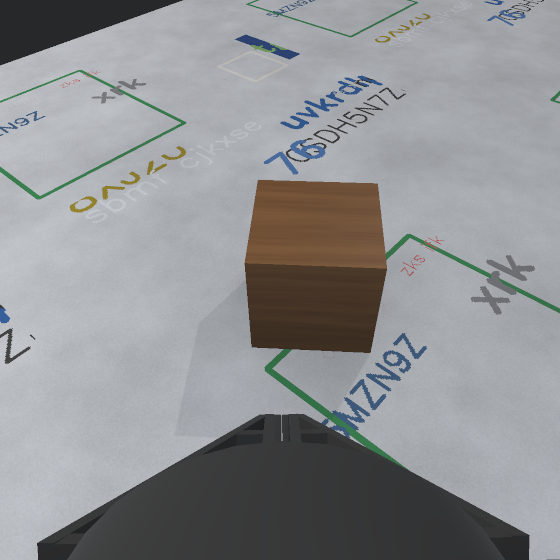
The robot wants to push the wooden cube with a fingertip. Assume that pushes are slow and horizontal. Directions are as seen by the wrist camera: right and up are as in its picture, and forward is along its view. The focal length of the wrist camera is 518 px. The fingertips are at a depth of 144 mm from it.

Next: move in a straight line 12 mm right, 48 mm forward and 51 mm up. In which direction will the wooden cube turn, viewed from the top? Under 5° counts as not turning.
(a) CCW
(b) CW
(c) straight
c

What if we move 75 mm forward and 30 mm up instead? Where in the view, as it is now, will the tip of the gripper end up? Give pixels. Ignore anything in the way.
(281, 312)

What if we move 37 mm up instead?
(281, 303)

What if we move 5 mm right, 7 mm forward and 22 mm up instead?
(297, 355)
